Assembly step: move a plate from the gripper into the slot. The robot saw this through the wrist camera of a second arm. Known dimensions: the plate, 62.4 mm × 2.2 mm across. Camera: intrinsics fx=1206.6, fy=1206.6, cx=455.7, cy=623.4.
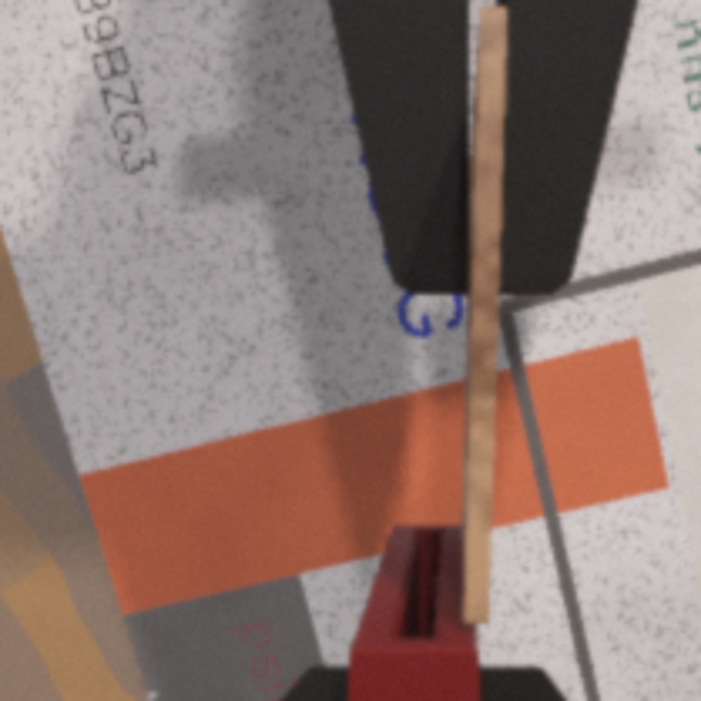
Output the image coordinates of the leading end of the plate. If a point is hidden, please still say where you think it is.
(472, 565)
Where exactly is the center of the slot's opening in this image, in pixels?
(424, 571)
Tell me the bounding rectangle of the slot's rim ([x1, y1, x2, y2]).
[397, 529, 441, 637]
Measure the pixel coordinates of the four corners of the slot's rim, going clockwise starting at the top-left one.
(418, 529), (441, 529), (433, 637), (397, 637)
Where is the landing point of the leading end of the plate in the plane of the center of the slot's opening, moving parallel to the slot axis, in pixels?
(472, 569)
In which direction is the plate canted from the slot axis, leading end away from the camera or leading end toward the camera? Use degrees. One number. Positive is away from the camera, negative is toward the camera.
0
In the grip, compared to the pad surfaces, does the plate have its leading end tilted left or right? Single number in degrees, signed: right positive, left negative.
-1
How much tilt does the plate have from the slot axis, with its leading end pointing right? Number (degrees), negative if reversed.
-1
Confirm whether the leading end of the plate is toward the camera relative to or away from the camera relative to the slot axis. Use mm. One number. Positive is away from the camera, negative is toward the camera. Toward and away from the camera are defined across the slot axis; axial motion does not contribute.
1.1
